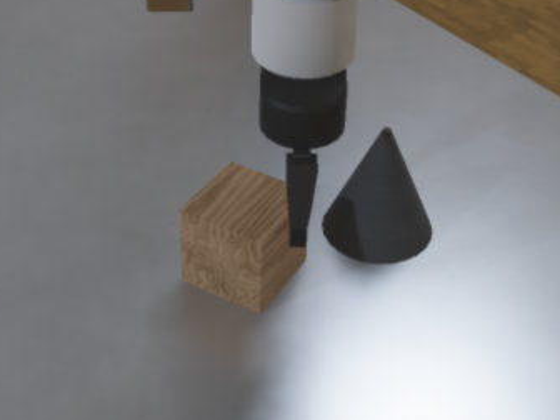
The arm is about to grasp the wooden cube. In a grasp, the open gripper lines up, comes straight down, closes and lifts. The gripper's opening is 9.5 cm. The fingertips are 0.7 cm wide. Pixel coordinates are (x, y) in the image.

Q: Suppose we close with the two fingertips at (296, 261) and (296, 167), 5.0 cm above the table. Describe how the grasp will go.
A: It slips out as the fingers close.
